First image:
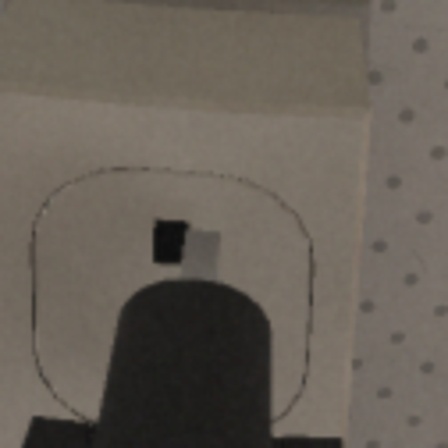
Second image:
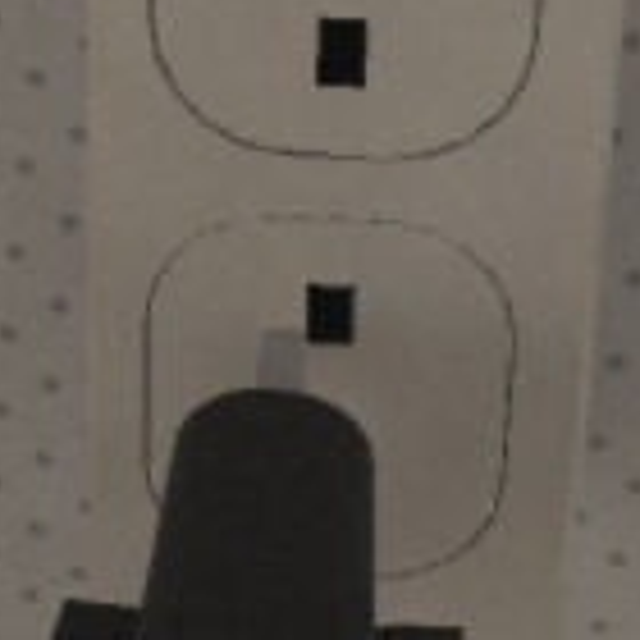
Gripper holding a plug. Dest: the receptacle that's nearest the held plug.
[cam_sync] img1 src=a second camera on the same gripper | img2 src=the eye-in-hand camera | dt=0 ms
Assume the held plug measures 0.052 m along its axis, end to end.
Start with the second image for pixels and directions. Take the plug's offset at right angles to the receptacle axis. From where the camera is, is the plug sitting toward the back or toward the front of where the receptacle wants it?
back

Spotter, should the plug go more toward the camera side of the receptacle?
Yes

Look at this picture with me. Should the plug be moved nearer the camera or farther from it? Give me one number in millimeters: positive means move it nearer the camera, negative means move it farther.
+2 mm

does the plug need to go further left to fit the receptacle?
no
